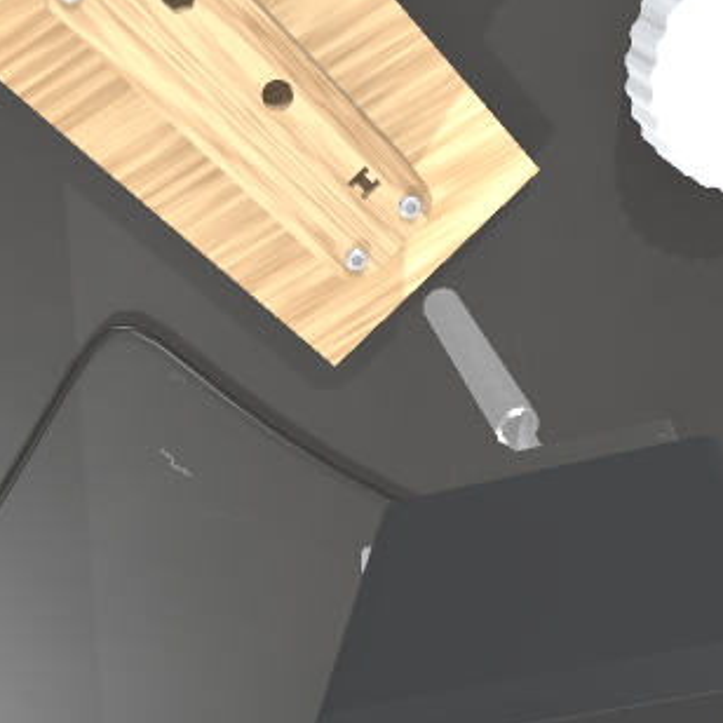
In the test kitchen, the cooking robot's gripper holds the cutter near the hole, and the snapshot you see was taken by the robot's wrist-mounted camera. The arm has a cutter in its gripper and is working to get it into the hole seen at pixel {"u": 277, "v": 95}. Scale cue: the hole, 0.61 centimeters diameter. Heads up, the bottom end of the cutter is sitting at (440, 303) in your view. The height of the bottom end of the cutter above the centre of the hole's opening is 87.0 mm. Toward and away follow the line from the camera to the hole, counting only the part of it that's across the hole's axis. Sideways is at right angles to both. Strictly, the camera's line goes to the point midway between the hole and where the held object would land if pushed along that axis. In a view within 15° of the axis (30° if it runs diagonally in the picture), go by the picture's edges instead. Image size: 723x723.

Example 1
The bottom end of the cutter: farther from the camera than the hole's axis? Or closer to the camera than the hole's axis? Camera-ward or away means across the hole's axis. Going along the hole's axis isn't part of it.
farther

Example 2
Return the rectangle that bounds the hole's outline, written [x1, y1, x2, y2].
[262, 79, 293, 111]

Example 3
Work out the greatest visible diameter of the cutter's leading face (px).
30

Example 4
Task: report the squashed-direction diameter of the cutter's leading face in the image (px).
26

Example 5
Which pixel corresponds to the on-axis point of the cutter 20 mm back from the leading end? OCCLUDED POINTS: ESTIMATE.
(483, 371)

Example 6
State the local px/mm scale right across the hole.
5.2

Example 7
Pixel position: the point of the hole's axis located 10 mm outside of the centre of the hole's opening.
(286, 111)

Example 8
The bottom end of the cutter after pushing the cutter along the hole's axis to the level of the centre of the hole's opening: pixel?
(322, 116)

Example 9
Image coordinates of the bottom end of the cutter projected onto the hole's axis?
(379, 279)

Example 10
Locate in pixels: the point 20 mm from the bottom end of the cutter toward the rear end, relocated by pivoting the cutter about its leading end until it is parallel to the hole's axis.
(483, 371)
